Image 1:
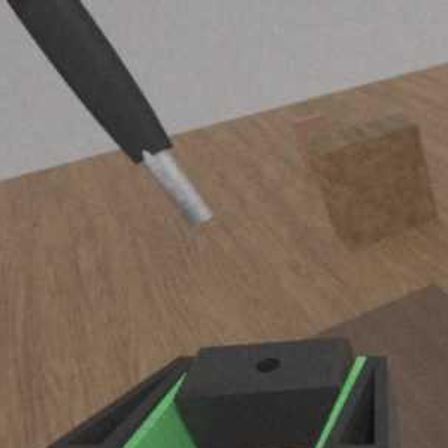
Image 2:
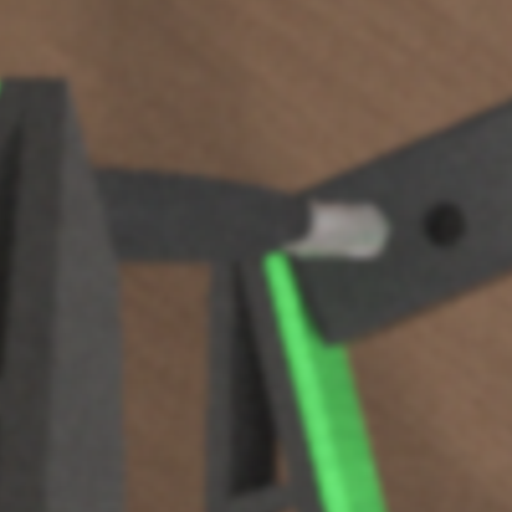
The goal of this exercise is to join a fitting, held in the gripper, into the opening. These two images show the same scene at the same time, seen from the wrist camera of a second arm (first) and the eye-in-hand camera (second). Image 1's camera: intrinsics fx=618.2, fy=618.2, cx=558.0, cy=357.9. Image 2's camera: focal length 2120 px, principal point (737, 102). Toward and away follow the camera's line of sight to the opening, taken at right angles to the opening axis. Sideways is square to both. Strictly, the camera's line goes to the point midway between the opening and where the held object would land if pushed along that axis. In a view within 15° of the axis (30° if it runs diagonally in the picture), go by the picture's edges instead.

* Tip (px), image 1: (202, 221)
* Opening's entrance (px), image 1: (268, 365)
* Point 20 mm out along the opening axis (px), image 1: (232, 266)
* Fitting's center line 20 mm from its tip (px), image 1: (104, 86)
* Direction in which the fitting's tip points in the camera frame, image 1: [0.38, 0.80, 0.46]
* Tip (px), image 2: (367, 231)
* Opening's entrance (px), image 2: (444, 224)
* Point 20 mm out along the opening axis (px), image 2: (404, 218)
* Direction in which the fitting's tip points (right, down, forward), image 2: [0.43, 0.09, 0.90]
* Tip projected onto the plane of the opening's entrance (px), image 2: (429, 238)
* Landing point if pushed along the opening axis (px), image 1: (257, 368)
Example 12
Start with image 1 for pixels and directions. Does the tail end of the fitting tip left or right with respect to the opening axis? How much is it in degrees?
Left, 15°
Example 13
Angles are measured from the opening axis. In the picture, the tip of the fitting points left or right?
right
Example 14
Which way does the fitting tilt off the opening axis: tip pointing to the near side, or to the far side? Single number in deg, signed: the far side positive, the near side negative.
-19
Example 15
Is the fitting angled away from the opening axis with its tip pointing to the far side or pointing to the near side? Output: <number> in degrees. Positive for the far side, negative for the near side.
-19
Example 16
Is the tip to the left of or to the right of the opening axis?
Left
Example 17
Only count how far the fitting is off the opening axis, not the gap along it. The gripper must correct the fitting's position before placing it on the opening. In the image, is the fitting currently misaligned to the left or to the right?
To the left
